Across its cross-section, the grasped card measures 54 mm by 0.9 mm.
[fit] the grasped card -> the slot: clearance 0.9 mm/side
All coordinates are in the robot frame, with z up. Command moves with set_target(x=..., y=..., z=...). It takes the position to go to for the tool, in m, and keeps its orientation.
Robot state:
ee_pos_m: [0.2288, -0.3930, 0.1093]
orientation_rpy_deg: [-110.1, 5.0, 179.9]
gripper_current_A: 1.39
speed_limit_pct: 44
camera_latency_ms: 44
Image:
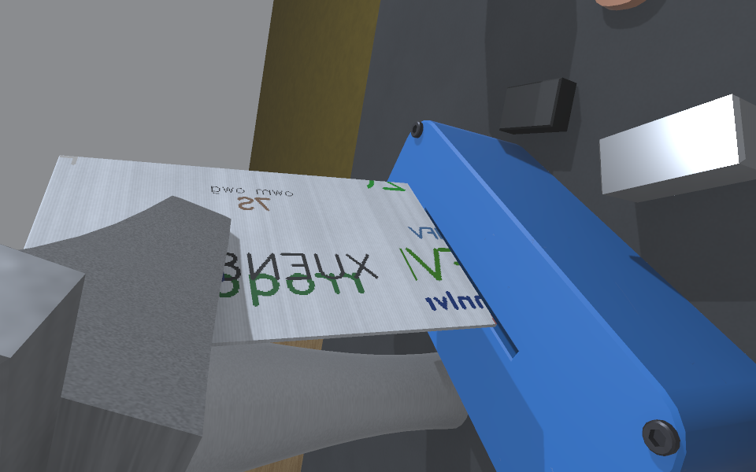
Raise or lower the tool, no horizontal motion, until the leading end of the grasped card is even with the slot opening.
set_target(x=0.2288, y=-0.3930, z=0.0980)
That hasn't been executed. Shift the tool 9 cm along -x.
set_target(x=0.1388, y=-0.3930, z=0.1093)
